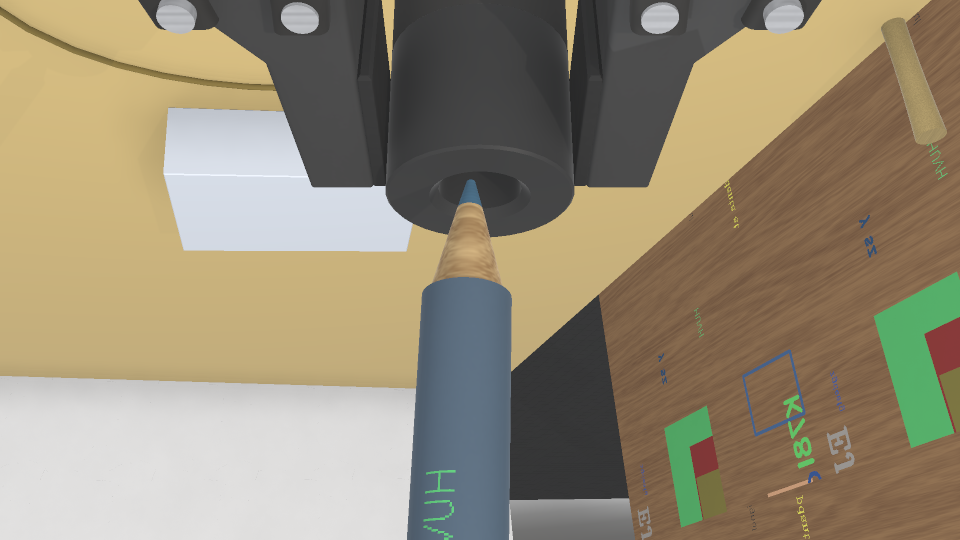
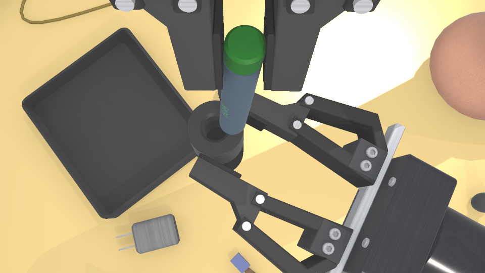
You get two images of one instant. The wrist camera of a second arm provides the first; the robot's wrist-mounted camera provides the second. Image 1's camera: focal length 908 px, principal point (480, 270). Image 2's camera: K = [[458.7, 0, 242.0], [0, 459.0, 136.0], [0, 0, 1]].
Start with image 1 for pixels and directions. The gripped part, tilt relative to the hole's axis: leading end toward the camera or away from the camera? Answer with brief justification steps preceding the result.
If it were straight, the gripped part would be seen about 60° from end-on
It's seen about 57° from end-on
Its rear end leans 60 - 57 = 3° toward the camera, so its leading end points away from the camera
Final answer: Away

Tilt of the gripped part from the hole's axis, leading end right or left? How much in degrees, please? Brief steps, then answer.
Leading end at (470, 181)
30 mm back along its center line: (463, 374)
If it were straight, that would be at (470, 379)
The difference has a component of 6.0 px left
At about 7.58 px/mm, that's 6.0 / 7.58 = 0.8 mm
Its rear end leans asin(0.8 / 30) = 2° that way, so its leading end points right
Final answer: Right, 2°

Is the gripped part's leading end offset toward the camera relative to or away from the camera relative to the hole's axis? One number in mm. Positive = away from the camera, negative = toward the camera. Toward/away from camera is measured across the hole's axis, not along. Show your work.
Image 1: leading end at (470, 181), hole at (480, 197)
Image 2: leading end at (231, 131), hole at (215, 127)
Let g be the gap along the axis, d the offset away from image 1's camera, and s the offset to the right in image 1
s ≈ -1.4 mm
In image 1 it looks -2.2 mm out along the axis: 0.88 g + 0.48 d = -2.2
In image 2 it looks 7.3 mm across the axis (right is positive): -0.76 d - 0.65 s = 7.3
Solving: g = 2.1 mm, d = -8.4 mm
Final answer: -8.4
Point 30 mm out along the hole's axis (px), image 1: (480, 382)
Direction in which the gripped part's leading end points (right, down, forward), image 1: [0.03, -0.89, 0.46]
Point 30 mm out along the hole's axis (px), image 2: (211, 110)
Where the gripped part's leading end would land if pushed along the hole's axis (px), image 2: (231, 132)
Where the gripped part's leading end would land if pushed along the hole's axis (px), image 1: (471, 169)

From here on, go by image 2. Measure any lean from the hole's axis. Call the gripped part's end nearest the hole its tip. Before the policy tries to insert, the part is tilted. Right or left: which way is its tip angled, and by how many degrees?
Left, 4 degrees

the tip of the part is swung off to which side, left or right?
left
